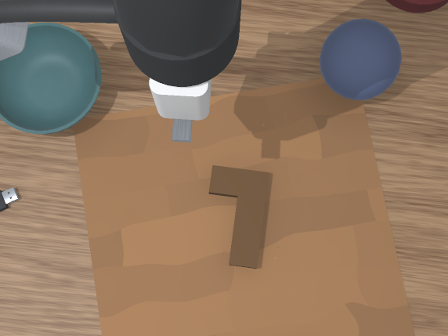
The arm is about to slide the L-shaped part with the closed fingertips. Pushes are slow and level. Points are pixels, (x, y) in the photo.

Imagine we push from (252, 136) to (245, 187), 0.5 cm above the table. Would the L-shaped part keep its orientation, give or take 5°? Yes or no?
Yes
